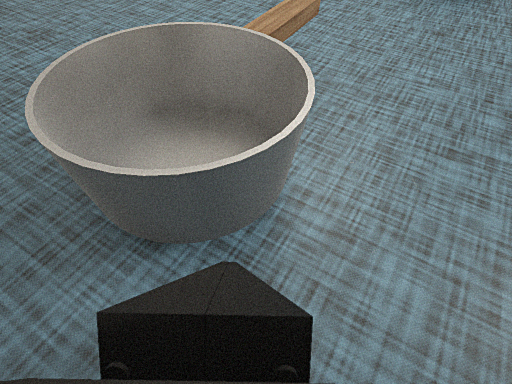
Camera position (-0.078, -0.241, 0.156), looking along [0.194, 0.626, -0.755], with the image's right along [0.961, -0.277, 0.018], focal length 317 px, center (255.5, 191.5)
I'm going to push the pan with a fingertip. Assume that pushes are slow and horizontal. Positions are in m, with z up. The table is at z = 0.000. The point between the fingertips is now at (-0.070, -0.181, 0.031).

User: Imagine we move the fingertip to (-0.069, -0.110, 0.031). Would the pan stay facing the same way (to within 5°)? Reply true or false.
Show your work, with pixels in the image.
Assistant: The push goes from (228, 278) to (201, 164).
In the image, it goes mostly up.
The center of mass is at (193, 130). Projected to the push's height, it's at (192, 121).
The push's line passes through the center of mass.
Pushing up, through the center of mass, slides it with almost no turn.
Answer: true
